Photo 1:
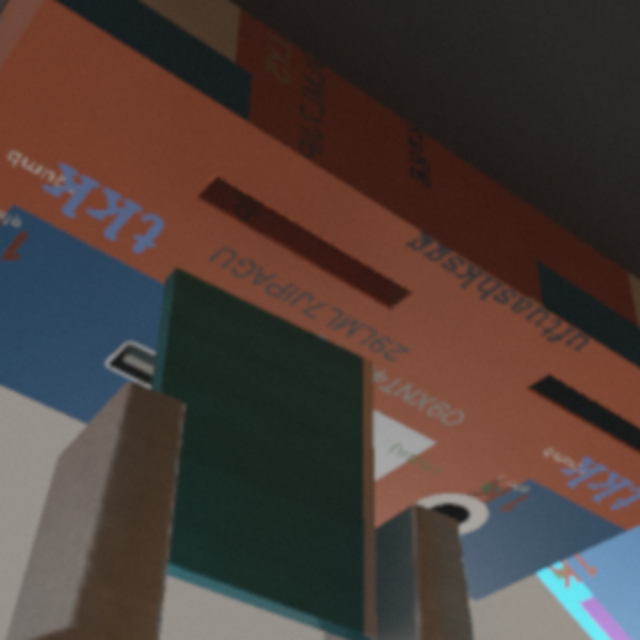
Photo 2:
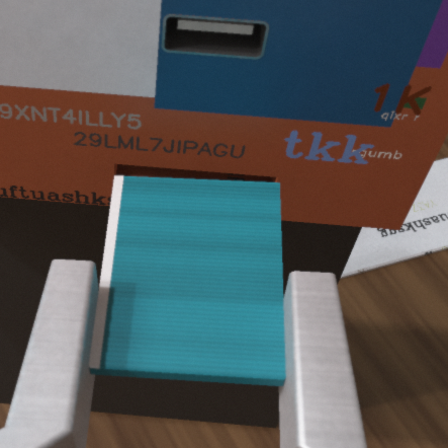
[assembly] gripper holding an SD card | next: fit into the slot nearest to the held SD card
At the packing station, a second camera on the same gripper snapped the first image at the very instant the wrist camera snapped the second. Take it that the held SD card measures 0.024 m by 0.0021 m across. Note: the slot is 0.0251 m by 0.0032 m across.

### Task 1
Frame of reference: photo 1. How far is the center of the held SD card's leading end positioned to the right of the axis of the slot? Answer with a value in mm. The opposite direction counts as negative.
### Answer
-3.3

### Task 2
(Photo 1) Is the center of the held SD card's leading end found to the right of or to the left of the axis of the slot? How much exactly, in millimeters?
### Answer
Left, 3.3 mm

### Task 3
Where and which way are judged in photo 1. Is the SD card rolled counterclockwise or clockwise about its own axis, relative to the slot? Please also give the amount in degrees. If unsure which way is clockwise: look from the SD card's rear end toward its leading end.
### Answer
Counterclockwise, 3.4 degrees

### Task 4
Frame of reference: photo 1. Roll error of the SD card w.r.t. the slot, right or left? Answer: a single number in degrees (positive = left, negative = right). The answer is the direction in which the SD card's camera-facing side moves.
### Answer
+3.4

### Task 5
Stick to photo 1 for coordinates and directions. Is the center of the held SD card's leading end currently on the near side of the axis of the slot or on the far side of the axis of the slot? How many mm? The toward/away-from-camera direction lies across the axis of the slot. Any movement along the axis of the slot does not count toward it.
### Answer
Far side, 4.5 mm

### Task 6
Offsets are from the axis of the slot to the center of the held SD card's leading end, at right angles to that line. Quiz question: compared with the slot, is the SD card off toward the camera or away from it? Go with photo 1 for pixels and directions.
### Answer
Away from it
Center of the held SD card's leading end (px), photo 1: [272, 320]
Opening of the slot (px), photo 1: [308, 246]
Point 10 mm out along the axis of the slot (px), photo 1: [306, 320]
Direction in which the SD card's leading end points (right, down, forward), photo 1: [0.09, -0.82, 0.57]
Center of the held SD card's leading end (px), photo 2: [196, 183]
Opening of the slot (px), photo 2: [195, 178]
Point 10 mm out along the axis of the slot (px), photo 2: [192, 228]
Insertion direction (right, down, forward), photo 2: [0.08, -0.81, 0.58]
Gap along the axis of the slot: 6.1 mm
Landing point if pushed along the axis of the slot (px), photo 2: [197, 153]
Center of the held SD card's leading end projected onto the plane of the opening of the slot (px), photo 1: [274, 277]

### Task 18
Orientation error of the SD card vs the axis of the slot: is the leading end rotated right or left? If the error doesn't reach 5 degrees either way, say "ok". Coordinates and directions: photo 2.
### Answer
ok
